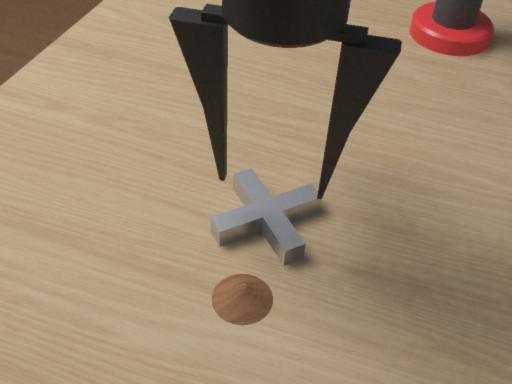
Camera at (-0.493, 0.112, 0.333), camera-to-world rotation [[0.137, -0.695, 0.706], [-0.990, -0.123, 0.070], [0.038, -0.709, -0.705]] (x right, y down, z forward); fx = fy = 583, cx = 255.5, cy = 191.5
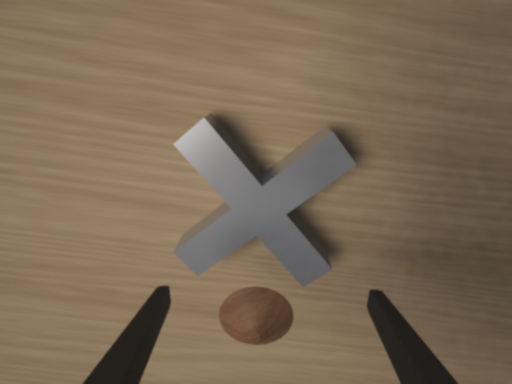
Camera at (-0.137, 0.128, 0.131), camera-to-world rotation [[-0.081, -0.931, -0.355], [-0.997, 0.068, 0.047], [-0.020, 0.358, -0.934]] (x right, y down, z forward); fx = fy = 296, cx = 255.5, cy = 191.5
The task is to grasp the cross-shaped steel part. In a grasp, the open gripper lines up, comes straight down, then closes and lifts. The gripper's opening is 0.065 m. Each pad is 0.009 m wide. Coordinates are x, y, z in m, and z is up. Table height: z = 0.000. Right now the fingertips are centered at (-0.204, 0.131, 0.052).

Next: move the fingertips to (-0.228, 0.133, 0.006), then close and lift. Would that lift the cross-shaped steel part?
No
